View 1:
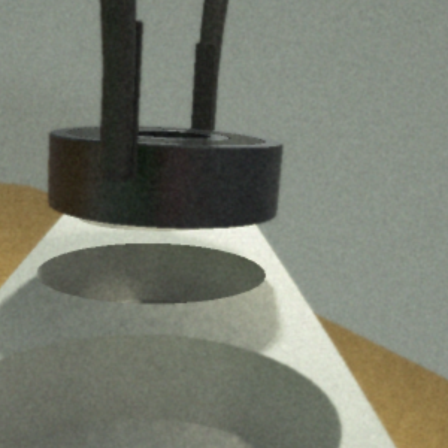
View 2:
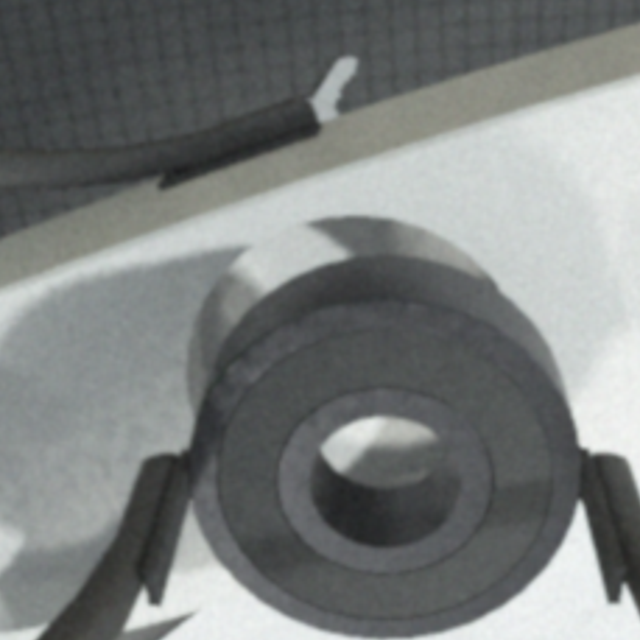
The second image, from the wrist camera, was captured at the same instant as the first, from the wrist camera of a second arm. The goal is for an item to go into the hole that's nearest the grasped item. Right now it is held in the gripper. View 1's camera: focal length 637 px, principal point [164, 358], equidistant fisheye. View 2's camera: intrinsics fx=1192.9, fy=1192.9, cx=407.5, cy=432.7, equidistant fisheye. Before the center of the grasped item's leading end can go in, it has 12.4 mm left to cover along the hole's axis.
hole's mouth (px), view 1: [151, 268]
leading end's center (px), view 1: [162, 203]
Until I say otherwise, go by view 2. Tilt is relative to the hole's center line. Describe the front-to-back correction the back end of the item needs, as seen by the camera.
Leaning toward the camera
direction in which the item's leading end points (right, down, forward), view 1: [-0.05, 0.91, 0.42]
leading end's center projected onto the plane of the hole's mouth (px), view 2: [384, 386]
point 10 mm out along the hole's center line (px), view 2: [354, 412]
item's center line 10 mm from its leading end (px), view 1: [165, 152]
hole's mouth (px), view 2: [355, 380]
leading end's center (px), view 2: [385, 427]
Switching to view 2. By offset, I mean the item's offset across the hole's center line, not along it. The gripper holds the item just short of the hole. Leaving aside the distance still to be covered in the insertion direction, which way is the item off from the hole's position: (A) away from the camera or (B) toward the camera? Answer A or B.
A
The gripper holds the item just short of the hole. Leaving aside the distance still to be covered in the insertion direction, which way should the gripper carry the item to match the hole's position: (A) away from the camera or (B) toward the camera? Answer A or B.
B
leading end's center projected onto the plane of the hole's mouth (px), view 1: [161, 264]
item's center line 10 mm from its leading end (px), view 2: [385, 468]
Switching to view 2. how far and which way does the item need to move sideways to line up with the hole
3.8 mm left
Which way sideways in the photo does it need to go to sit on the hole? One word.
left
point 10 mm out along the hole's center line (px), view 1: [151, 218]
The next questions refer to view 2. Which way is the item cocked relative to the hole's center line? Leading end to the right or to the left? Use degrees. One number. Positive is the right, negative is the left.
1
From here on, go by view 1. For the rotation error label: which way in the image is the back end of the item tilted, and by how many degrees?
Right, 2°
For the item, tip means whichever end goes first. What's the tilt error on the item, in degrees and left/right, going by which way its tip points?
2° left
